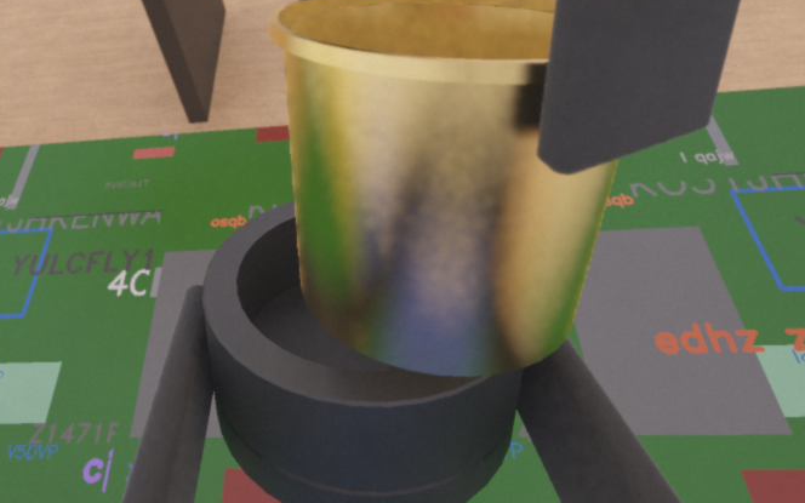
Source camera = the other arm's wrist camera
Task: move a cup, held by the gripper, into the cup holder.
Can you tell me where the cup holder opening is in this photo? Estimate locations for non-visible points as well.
(362, 274)
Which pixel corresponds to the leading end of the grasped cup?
(431, 284)
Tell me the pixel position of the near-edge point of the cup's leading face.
(436, 374)
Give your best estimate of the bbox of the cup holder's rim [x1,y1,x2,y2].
[237, 206, 494, 371]
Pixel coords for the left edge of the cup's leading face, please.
(302, 272)
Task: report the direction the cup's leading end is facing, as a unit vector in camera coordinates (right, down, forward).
[0.01, 0.93, 0.36]
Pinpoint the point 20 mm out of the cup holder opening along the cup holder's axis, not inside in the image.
(364, 164)
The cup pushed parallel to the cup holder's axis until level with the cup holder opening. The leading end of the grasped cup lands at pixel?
(430, 307)
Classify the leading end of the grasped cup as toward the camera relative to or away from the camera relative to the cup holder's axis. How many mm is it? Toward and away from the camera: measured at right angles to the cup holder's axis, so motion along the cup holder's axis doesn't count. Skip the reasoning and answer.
6.3 mm toward
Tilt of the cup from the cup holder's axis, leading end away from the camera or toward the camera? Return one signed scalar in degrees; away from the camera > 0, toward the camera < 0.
-5.5
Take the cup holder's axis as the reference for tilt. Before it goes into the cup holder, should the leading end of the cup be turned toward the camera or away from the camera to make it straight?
away
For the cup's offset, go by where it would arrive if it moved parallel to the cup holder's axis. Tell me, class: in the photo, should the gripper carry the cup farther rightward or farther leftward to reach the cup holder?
It should carry it farther leftward.
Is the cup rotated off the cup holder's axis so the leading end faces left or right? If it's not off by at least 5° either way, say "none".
none
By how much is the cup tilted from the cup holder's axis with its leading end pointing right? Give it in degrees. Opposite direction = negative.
-1.0
